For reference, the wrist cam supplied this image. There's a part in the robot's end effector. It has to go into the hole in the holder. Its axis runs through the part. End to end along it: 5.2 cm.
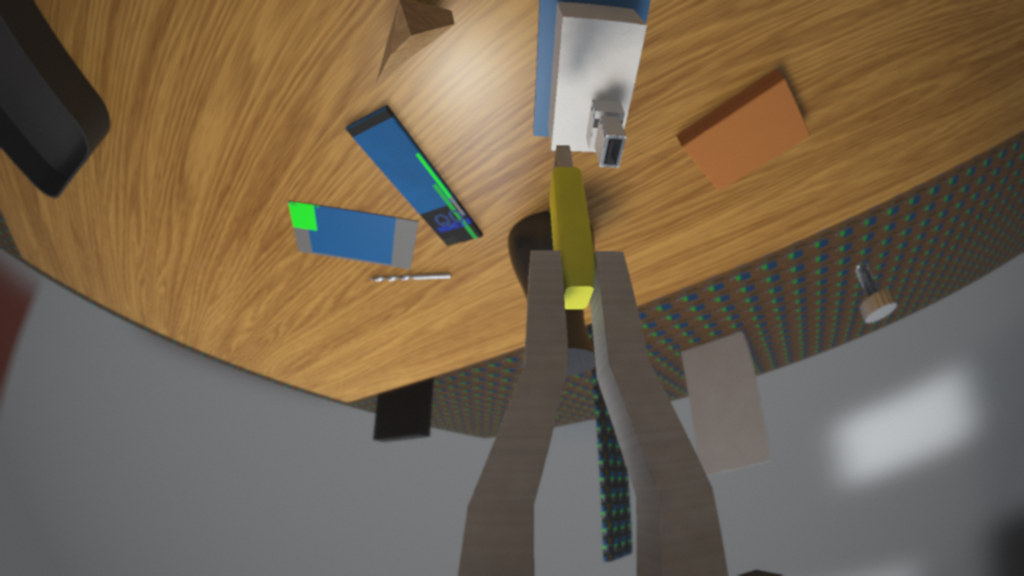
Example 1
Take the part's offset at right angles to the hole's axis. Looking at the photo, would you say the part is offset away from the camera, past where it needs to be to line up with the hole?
No

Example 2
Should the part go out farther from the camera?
Yes

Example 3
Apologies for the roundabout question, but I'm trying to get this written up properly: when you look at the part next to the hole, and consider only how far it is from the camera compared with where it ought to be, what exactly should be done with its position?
Move it farther from the camera

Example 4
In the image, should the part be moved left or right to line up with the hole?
Right

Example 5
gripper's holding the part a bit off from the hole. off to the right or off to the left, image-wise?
to the left

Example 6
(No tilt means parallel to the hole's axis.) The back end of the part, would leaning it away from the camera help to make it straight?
No

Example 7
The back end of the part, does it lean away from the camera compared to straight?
Yes
